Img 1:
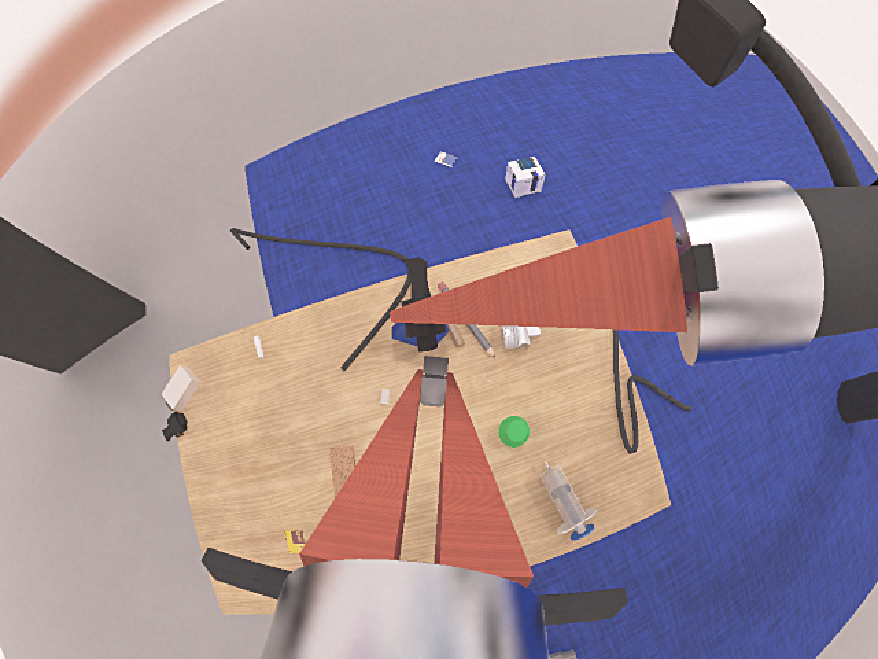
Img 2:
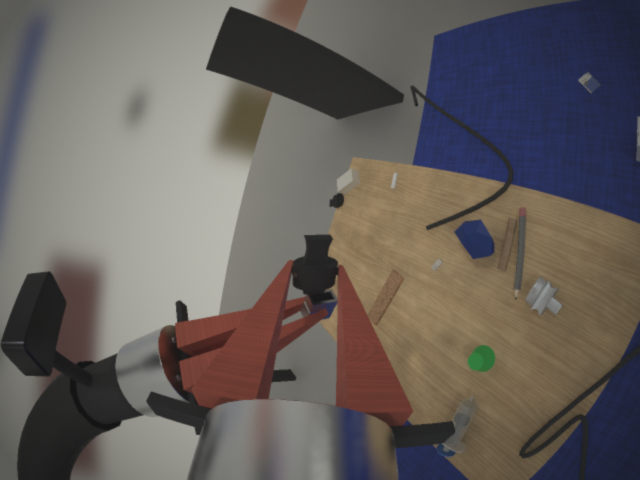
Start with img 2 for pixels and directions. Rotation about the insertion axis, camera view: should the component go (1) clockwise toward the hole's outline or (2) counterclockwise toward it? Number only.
2

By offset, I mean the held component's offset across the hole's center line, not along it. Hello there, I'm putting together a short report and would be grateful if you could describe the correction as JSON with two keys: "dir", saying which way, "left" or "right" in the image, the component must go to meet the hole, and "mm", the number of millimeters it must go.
{"dir": "right", "mm": 8.1}

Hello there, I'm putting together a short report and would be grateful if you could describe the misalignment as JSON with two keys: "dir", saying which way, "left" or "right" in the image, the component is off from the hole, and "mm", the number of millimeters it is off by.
{"dir": "left", "mm": 8.1}

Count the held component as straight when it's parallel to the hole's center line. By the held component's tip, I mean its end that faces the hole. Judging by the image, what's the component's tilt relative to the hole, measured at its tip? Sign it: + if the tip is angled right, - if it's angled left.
13°

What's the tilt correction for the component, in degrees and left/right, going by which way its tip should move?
13° left

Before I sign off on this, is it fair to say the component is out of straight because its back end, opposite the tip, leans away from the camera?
Yes

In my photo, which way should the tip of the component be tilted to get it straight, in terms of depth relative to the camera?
Away from the camera

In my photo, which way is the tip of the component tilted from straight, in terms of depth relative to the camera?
Toward the camera

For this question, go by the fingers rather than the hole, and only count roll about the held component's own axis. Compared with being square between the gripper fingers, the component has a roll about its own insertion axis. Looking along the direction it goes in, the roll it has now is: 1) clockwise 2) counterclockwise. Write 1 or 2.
2
